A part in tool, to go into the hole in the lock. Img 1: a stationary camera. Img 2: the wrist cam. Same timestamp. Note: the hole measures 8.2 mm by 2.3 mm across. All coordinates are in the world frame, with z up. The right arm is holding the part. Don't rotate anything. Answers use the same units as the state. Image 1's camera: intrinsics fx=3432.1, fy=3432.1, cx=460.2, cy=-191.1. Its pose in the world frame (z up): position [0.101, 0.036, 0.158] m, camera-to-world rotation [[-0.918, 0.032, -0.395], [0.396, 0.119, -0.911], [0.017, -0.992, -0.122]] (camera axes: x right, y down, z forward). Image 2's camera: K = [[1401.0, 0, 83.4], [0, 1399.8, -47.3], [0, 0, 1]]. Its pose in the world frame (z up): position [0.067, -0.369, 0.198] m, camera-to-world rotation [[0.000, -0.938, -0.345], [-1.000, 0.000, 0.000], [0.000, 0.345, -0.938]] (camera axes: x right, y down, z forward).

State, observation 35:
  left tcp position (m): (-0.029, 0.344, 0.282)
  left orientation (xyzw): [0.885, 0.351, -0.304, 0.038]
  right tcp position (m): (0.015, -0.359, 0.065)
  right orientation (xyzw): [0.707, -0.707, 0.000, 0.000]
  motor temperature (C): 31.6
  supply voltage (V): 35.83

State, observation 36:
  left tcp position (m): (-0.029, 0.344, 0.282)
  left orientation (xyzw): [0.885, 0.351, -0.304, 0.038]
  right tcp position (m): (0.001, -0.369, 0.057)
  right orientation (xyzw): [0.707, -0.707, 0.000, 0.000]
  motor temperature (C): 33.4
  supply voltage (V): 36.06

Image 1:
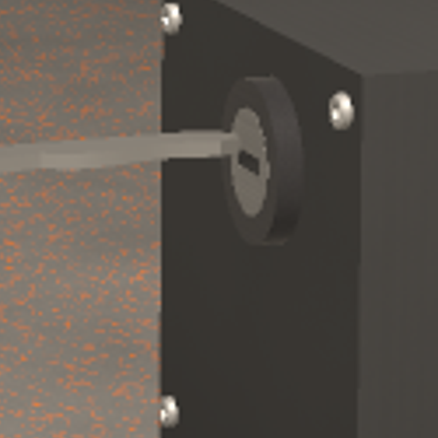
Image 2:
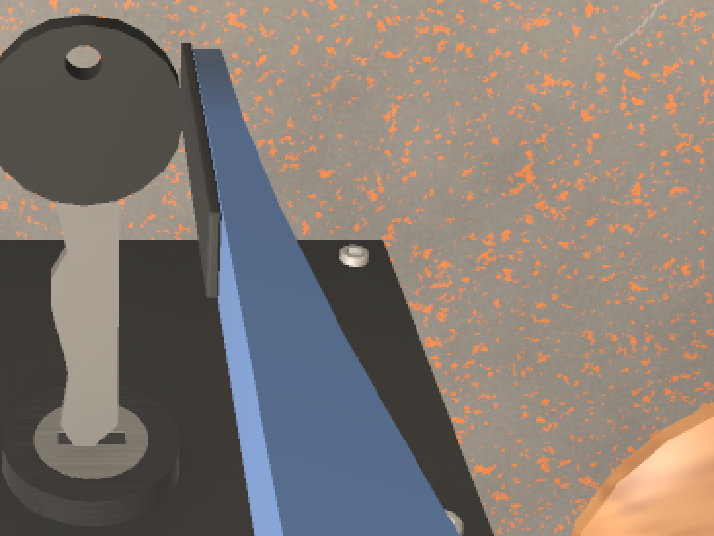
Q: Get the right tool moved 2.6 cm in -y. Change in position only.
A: (0.000, -0.026, 0.000)
